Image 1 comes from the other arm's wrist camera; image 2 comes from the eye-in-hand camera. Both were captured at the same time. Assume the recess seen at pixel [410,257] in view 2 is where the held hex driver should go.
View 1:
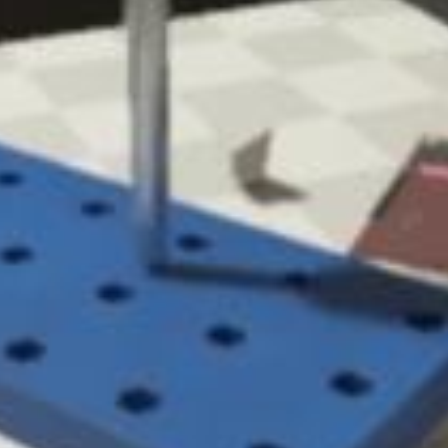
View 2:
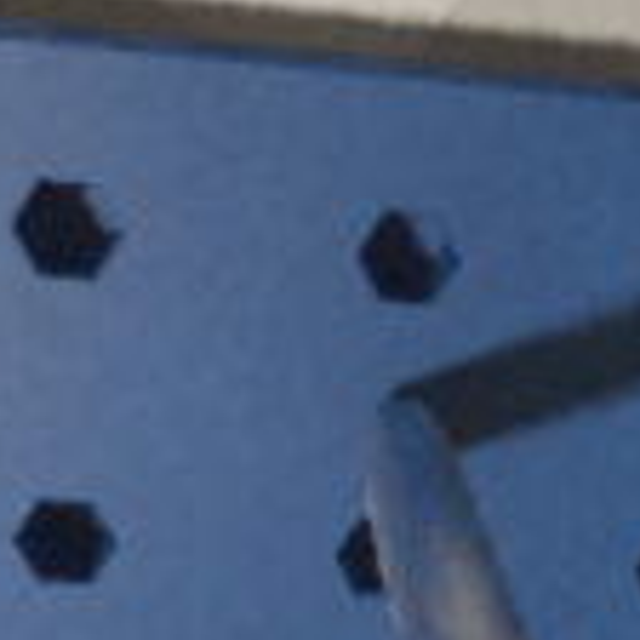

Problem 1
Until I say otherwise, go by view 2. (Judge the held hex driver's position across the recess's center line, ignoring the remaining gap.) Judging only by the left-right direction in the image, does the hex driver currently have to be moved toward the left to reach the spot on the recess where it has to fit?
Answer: No
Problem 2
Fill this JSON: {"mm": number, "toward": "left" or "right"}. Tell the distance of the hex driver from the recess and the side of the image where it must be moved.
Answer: {"mm": 7, "toward": "right"}
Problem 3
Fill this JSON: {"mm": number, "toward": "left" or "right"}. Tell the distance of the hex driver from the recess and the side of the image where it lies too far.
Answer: {"mm": 7, "toward": "left"}
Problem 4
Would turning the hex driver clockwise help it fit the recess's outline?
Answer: Yes.
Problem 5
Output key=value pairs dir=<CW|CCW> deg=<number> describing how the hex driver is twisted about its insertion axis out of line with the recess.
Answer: dir=CCW deg=8
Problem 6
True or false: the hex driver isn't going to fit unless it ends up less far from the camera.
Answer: True
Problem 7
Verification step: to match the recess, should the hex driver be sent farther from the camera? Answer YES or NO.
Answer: NO
